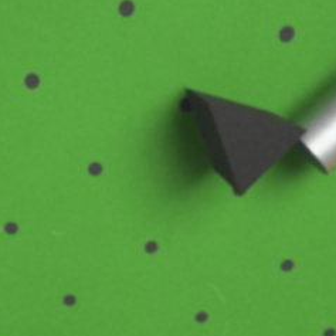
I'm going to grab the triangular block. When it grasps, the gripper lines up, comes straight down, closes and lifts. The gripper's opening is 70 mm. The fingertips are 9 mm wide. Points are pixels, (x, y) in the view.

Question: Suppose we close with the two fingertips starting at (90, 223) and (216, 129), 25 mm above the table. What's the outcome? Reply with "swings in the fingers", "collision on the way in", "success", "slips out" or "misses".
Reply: collision on the way in
